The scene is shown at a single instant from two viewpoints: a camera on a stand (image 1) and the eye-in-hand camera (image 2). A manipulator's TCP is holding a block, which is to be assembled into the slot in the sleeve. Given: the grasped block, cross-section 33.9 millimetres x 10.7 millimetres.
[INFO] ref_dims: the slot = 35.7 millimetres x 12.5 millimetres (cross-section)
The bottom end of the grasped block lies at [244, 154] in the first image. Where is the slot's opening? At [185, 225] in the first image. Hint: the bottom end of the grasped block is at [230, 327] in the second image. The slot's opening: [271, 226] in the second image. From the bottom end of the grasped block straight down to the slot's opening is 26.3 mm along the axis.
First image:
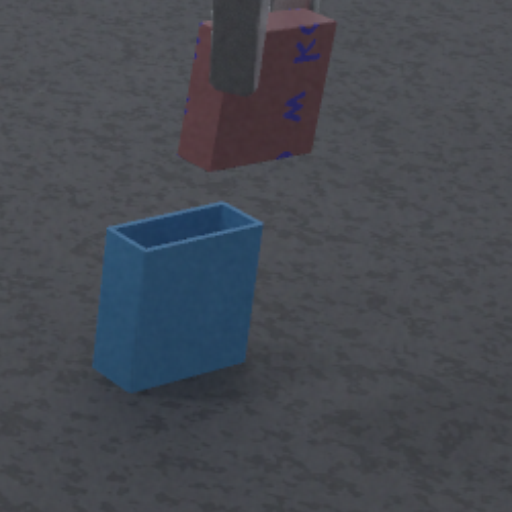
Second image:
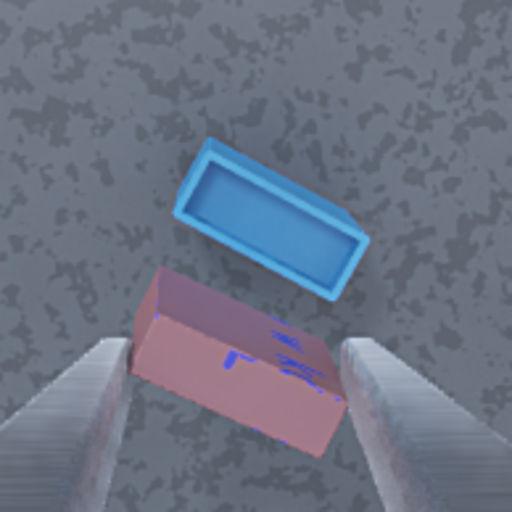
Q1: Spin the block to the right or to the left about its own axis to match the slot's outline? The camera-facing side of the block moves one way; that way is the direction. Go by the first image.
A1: left
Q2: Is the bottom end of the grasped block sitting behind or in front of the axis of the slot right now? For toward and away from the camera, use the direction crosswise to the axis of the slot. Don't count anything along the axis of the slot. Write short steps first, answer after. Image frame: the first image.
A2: Leading end at [244, 154], slot at [185, 225]
Gap along the axis ≈ 26.3 mm
Pushed straight in, it lands at [231, 253]
Its miss has a component of 21.3 px toward the viewer
Scale that way ≈ 1.64 px/mm
Offset = 21.3 / 1.64 = 13.0 mm
Final answer: in front
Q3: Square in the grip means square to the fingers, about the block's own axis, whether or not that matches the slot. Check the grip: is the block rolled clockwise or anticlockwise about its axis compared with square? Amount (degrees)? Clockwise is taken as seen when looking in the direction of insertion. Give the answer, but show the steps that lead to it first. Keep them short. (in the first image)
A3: Across its leading end, its midline runs from [228, 146] to [261, 163]
Square in the fingers, that would run from [223, 148] to [266, 161]
So it's rolled about 26° clockwise
Final answer: clockwise, 26°
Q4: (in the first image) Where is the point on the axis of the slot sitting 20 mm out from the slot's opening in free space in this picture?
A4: [194, 152]
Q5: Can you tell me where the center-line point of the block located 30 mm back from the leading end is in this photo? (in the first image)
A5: [266, 37]
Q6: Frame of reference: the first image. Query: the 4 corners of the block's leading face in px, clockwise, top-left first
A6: [176, 156], [278, 137], [311, 153], [209, 173]
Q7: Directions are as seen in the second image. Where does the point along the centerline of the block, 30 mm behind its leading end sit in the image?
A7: [238, 379]
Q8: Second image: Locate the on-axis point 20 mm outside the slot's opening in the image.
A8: [276, 242]
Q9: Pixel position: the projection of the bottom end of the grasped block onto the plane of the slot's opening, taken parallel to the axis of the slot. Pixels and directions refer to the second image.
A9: [228, 298]
